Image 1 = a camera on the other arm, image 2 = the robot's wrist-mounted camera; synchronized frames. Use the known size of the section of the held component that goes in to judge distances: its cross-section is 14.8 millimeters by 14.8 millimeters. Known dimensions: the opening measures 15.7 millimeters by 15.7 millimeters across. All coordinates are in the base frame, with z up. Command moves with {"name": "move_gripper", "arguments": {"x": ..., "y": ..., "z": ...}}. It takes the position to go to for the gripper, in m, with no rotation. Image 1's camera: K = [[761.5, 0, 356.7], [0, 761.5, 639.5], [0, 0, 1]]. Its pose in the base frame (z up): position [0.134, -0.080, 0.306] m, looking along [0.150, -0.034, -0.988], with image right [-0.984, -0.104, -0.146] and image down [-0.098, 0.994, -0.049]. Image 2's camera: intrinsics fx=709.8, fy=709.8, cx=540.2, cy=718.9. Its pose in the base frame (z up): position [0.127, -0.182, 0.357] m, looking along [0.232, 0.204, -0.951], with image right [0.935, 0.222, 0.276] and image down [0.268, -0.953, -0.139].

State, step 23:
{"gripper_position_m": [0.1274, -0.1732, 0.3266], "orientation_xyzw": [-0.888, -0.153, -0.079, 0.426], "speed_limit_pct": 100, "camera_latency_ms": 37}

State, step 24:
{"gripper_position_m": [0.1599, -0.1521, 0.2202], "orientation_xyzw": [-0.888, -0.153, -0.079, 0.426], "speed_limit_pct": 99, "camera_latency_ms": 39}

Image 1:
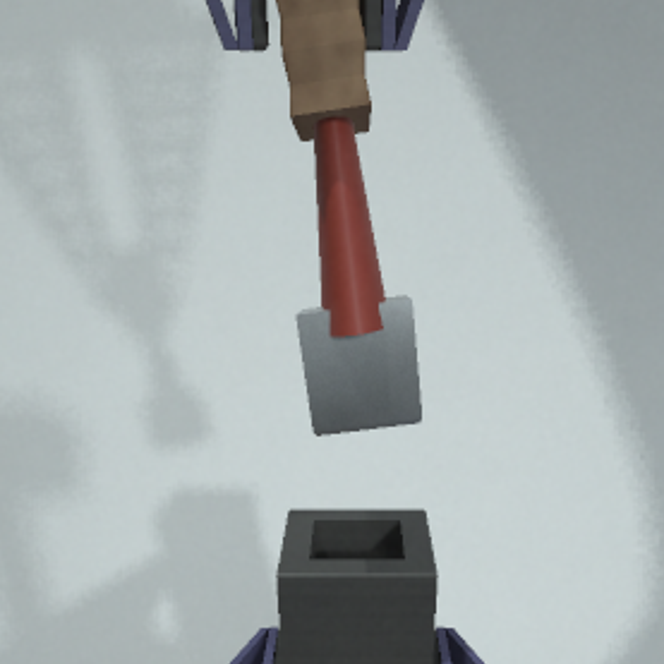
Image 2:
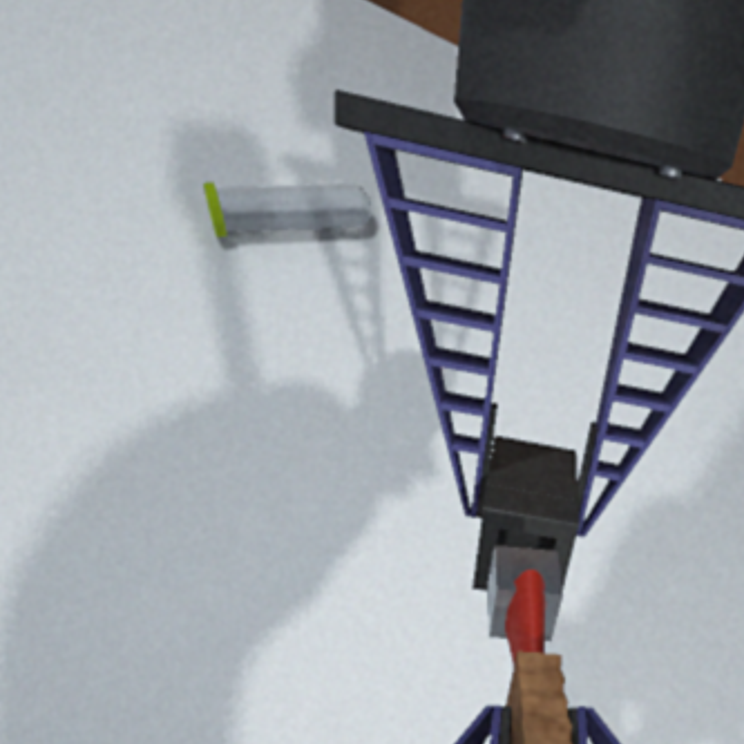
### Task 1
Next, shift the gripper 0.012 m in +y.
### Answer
{"name": "move_gripper", "arguments": {"x": 0.1599, "y": -0.1401, "z": 0.2202}}
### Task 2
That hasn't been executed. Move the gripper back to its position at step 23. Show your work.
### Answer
Now at [0.1599, -0.1521, 0.2202]
Move by [-0.0325, -0.0211, 0.1064]
x: 0.1599 - 0.0325 = 0.1274
y: -0.1521 - 0.0211 = -0.1732
z: 0.2202 + 0.1064 = 0.3266
=> {"name": "move_gripper", "arguments": {"x": 0.1274, "y": -0.1732, "z": 0.3266}}
